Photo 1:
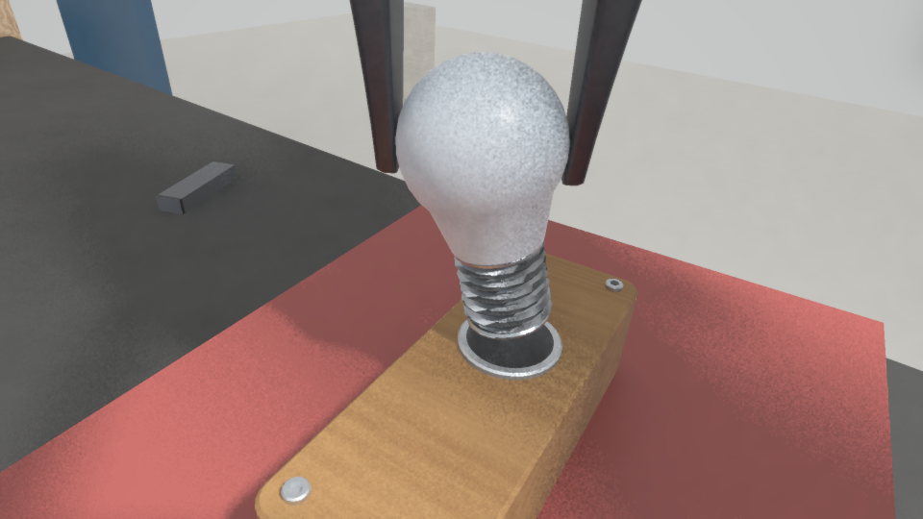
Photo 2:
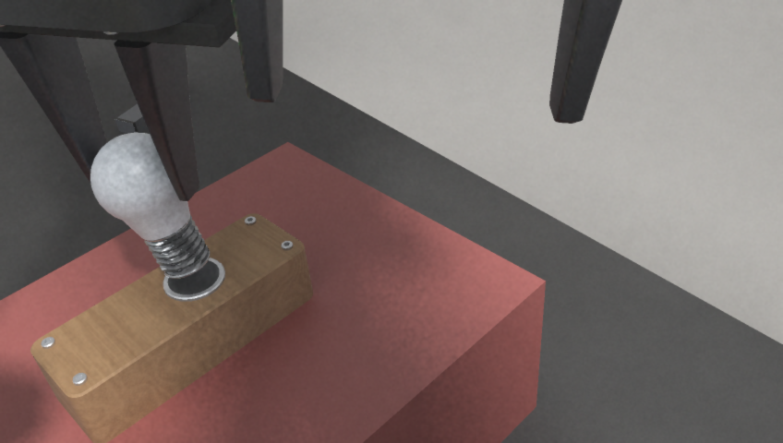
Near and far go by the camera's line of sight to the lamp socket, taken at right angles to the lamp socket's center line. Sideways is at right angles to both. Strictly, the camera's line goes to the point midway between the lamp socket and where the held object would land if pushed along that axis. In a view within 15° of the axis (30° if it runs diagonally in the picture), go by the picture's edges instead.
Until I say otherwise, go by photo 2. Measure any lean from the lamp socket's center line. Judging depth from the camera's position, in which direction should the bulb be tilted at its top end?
Toward the camera's position

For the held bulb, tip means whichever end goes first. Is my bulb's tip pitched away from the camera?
No.

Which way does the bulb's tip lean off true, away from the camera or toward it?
Toward

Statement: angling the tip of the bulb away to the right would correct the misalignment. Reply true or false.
false

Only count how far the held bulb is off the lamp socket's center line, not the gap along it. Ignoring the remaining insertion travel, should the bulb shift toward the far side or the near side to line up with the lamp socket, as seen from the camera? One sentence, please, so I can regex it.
It should shift toward the near side.

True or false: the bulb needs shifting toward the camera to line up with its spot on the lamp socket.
True

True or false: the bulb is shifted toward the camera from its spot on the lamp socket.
False
